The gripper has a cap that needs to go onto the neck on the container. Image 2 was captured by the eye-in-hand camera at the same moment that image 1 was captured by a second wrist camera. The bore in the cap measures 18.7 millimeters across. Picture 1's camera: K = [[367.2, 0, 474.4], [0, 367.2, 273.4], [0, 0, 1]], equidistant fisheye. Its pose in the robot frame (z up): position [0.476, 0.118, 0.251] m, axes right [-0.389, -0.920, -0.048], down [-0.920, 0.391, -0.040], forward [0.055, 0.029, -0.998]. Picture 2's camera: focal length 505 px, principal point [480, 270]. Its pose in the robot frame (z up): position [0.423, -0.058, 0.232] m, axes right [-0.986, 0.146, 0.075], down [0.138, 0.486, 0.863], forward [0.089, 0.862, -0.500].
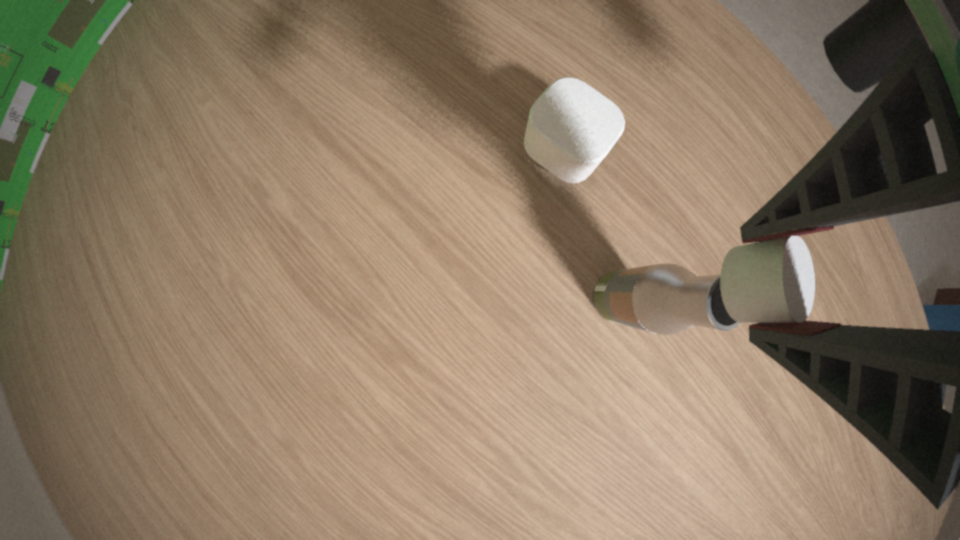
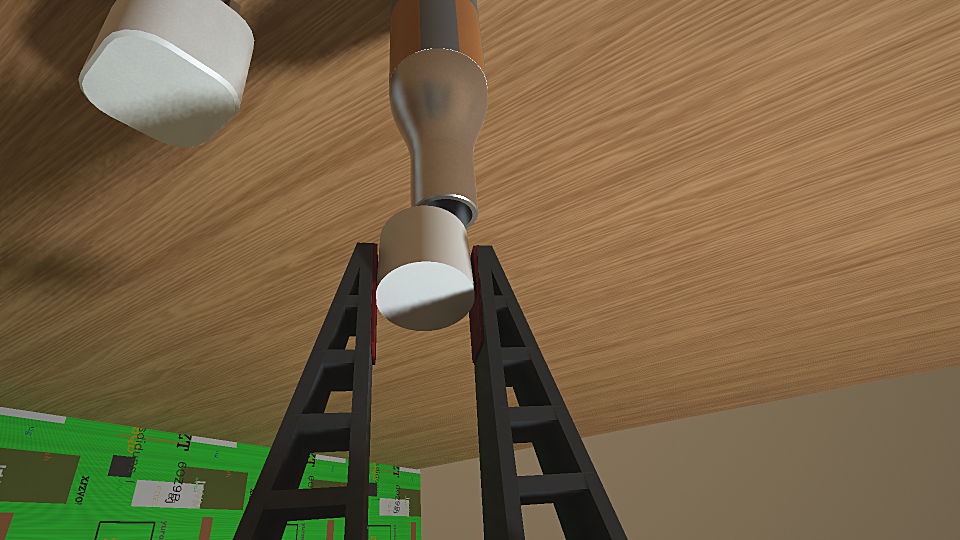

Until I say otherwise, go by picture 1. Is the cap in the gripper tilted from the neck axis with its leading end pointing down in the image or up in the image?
Down
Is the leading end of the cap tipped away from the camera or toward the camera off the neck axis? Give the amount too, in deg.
Toward, 17°
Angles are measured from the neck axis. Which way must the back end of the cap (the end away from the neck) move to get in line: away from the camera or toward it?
Toward it
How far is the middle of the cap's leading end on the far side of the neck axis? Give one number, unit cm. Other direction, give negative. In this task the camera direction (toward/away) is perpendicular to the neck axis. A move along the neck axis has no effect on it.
-0.10
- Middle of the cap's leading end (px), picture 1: [740, 284]
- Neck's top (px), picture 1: [728, 302]
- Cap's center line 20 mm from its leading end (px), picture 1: [796, 278]
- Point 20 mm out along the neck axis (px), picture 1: [768, 304]
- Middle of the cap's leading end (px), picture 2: [424, 240]
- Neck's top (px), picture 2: [444, 216]
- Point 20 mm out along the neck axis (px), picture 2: [448, 281]
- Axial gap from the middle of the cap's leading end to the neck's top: 0.79 cm
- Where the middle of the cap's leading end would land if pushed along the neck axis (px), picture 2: [423, 216]
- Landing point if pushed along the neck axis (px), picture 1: [726, 284]
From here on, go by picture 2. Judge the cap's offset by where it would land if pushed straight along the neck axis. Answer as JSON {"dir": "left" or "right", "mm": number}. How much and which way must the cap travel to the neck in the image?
{"dir": "right", "mm": 5.7}
